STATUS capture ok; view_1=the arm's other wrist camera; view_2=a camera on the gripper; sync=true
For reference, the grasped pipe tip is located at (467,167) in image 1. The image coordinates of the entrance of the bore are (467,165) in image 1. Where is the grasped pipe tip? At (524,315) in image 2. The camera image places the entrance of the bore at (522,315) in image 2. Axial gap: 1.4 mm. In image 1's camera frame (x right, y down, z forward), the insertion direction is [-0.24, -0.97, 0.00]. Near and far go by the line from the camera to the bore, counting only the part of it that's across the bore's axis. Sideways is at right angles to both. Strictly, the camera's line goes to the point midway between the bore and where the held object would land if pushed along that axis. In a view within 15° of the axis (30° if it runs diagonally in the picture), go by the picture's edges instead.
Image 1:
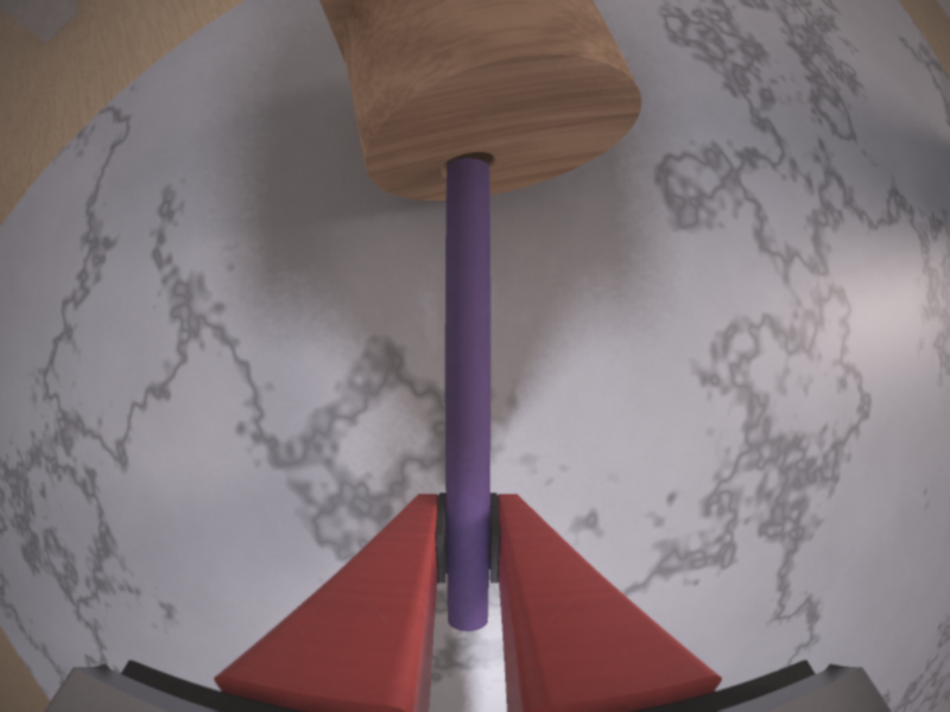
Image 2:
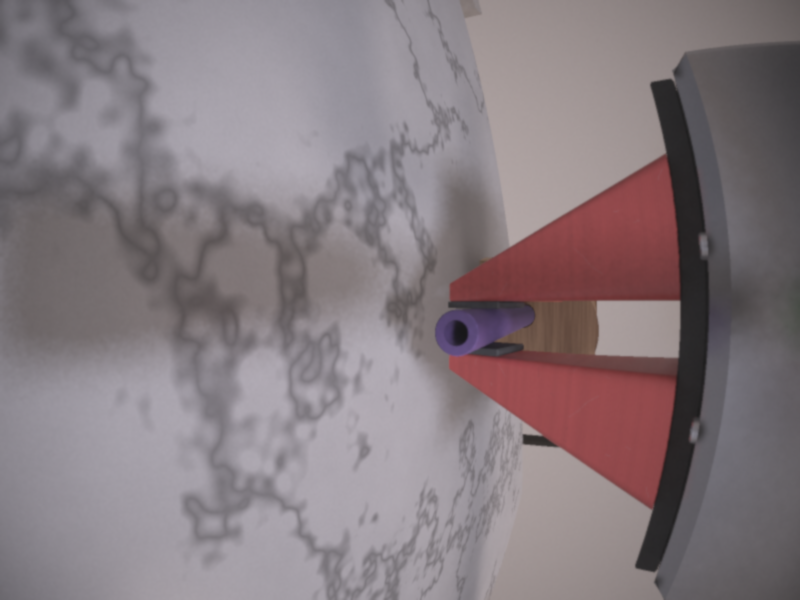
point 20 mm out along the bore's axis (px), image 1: (487,239)
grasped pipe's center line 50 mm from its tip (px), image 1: (467,375)
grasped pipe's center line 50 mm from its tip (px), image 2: (507,319)
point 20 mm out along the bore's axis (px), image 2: (515,326)
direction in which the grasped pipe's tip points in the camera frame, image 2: [0.47, 0.00, 0.88]
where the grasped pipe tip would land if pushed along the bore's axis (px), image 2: (525,314)
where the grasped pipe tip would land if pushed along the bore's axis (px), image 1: (466,163)
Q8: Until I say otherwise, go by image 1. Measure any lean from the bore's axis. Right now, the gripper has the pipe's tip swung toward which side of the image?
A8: Right
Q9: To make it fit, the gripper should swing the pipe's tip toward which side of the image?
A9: Left
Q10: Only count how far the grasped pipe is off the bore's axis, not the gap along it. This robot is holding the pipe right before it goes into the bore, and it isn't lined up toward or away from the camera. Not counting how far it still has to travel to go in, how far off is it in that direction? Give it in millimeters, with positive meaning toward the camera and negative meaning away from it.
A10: +2 mm
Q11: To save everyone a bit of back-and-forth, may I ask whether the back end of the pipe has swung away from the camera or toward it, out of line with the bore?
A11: Toward
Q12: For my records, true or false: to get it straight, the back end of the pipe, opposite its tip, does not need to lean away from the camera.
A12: False
